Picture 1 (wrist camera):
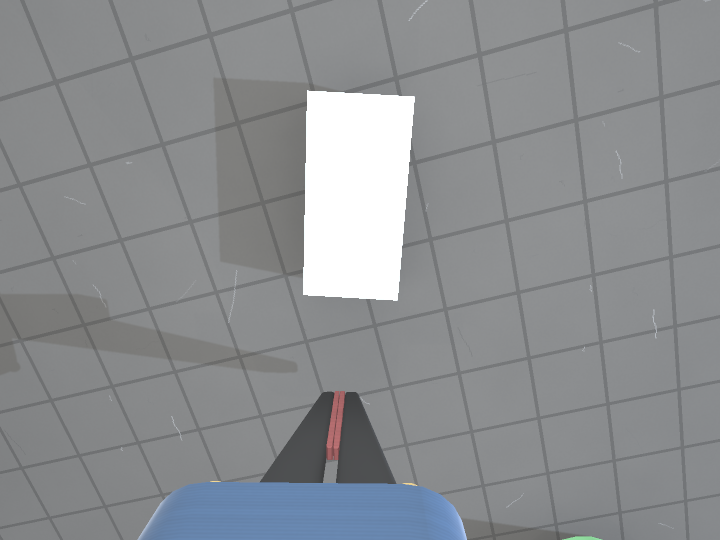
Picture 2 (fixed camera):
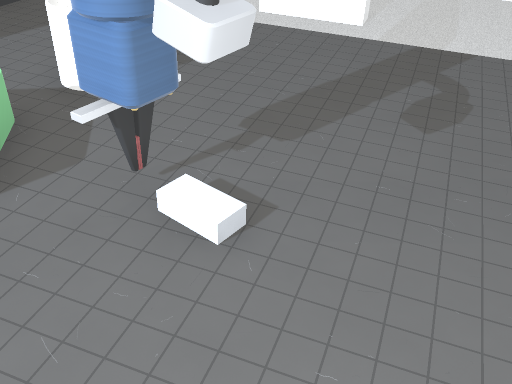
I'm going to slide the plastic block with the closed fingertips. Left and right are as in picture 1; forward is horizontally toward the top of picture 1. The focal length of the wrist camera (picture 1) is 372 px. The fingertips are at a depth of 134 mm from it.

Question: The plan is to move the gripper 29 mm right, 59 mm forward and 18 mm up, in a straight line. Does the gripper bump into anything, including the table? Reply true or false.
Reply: false

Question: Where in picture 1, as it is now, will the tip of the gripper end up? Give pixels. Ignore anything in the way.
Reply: (437, 241)
